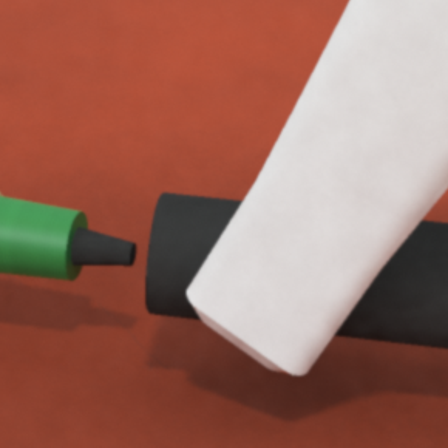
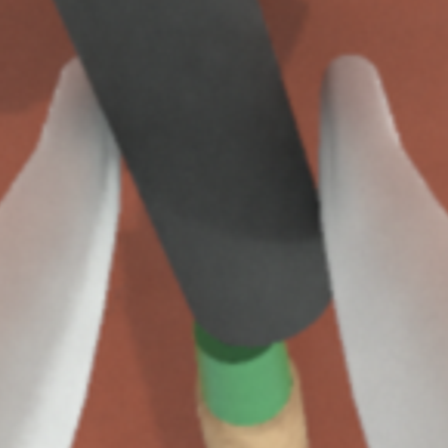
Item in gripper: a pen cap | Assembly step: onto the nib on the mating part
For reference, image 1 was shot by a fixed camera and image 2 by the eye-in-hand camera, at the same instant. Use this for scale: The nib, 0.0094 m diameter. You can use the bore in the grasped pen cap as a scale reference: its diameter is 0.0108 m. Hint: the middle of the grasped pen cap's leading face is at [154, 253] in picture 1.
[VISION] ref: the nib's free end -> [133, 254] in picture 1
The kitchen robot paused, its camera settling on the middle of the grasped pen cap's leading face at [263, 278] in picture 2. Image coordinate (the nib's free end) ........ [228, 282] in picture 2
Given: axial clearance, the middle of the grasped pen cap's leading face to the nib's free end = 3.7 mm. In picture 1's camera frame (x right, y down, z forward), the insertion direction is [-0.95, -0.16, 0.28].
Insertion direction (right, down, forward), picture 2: [0.11, 0.76, 0.64]
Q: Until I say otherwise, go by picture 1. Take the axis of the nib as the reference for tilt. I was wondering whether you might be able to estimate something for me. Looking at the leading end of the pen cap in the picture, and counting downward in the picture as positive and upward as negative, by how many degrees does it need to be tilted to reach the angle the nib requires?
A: -1.9°
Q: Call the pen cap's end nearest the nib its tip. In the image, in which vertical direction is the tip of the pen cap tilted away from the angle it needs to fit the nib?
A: Down
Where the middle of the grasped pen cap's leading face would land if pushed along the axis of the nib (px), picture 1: [124, 248]
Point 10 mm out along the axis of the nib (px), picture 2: [217, 216]
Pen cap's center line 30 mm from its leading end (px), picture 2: [175, 45]
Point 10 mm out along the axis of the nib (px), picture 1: [214, 266]
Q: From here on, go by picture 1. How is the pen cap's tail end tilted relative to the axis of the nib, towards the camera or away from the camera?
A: Away
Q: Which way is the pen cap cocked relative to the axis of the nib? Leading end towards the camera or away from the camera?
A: Towards
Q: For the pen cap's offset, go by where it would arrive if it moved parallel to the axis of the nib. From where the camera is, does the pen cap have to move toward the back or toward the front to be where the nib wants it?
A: back
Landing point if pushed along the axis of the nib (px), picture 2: [266, 301]
